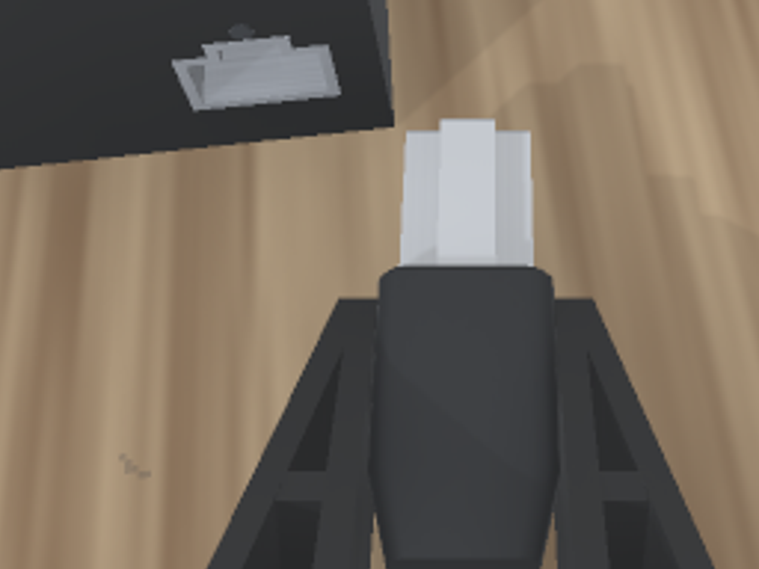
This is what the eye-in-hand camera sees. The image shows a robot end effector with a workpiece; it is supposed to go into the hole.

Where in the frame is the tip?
[468, 147]
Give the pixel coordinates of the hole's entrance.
[259, 78]
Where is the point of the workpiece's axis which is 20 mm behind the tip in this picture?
[465, 355]
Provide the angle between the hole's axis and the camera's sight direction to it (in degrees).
60
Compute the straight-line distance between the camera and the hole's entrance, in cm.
12.2 cm
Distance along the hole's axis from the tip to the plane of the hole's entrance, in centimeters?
0.7 cm
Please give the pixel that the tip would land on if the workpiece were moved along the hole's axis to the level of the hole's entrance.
[462, 85]
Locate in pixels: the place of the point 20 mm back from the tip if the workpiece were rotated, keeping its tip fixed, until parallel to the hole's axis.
[488, 358]
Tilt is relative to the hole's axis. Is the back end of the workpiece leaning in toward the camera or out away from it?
toward
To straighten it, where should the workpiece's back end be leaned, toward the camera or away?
It should be leaned away from the camera.
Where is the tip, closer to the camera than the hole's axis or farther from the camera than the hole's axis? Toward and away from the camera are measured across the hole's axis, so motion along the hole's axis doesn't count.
Farther
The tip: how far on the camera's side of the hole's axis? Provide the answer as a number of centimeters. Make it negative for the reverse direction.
-0.4
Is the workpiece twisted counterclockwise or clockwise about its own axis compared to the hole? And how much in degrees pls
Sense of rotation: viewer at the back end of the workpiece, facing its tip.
3° clockwise
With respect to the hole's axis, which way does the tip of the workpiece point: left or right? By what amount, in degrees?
6° right
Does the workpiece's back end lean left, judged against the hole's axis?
Yes
